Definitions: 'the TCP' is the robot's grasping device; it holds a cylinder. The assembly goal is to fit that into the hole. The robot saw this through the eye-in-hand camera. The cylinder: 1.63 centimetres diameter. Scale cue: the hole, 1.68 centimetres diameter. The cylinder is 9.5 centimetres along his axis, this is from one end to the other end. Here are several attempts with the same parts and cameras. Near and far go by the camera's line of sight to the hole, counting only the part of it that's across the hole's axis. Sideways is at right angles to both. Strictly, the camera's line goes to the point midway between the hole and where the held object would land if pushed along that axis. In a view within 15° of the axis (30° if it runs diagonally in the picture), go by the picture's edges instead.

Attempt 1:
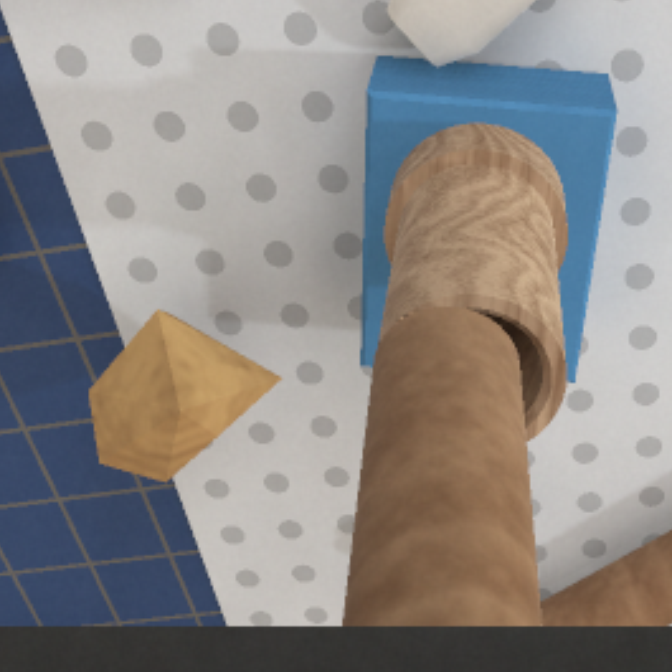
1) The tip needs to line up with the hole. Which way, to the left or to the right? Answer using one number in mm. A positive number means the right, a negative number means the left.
2.8

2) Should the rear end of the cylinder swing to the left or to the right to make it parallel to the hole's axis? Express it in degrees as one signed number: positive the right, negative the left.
-2

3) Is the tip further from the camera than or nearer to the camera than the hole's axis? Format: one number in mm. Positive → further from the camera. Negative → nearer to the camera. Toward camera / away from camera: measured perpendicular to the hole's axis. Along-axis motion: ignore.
-3.3

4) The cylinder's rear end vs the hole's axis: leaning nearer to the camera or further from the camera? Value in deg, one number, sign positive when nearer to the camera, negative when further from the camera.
0

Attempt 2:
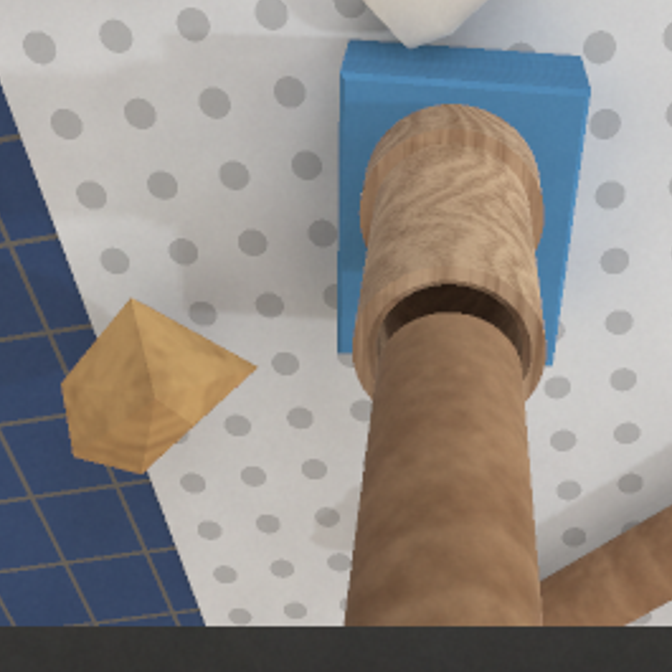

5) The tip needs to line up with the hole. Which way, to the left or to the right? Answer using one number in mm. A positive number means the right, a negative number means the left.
0.0

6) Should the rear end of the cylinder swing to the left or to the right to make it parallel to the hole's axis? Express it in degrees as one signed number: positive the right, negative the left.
0

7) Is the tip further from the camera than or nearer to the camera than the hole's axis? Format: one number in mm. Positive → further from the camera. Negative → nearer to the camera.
0.3

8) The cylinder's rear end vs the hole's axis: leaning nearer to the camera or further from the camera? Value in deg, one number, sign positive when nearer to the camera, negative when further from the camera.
0

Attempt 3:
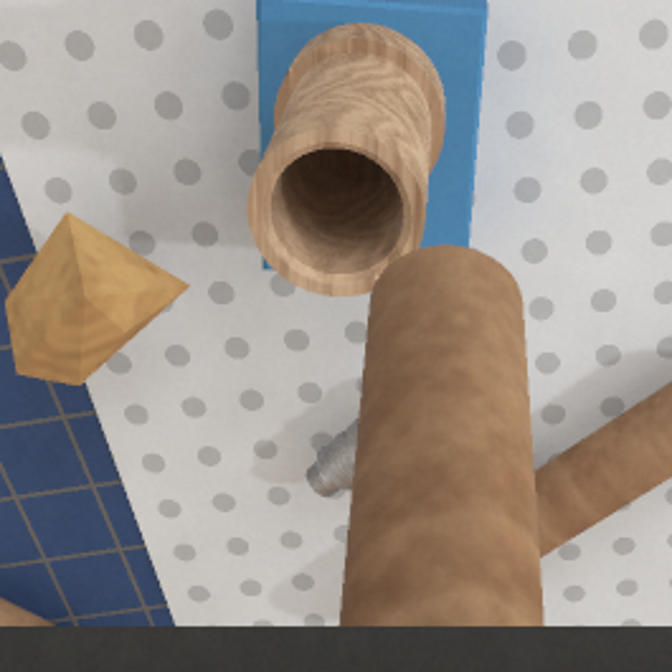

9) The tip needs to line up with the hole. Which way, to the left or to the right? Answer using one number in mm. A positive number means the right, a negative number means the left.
-13.8

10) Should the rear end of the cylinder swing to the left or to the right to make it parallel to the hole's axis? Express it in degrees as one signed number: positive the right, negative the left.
-2

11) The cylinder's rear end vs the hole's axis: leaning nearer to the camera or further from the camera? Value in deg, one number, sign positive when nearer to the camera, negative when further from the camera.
-12

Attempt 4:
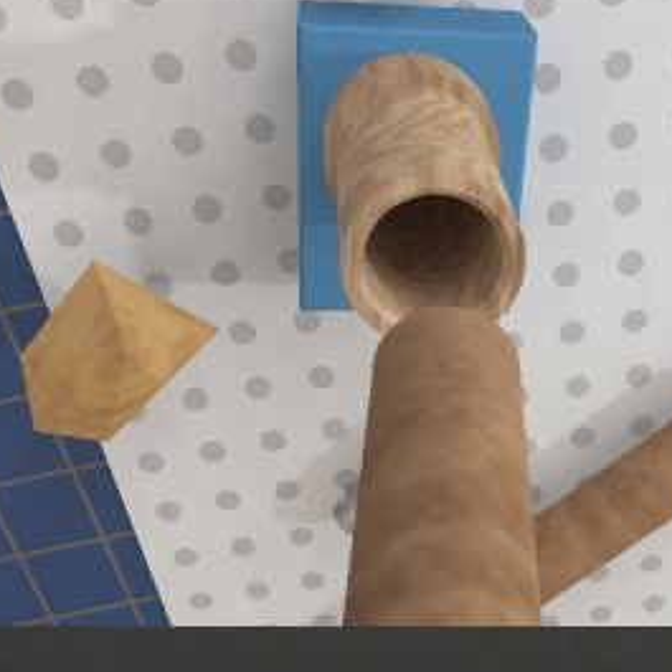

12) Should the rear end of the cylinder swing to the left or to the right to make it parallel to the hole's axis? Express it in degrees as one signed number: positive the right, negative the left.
6

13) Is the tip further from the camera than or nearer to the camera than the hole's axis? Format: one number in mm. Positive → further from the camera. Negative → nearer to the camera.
6.0

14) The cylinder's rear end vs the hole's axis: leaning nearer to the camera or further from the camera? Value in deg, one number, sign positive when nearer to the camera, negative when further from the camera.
-2

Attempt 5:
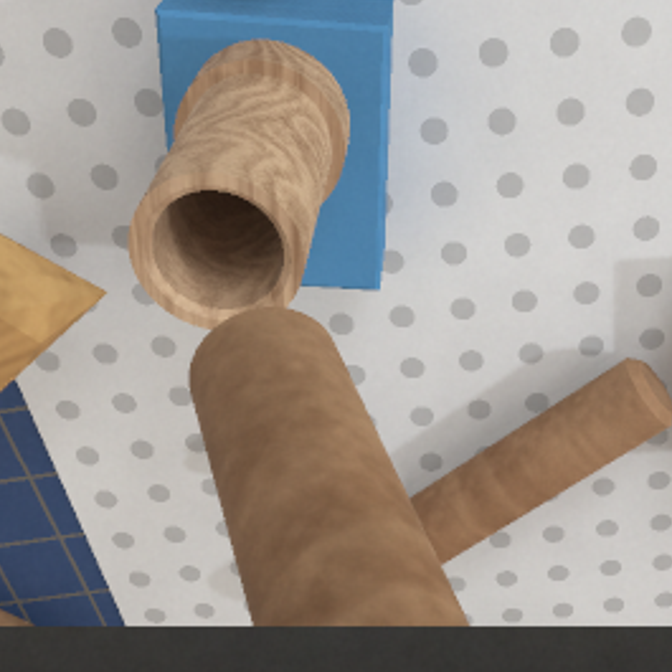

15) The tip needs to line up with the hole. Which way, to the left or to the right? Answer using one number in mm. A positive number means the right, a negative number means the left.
-8.8

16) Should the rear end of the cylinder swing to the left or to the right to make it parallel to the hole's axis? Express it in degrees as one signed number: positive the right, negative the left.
-18
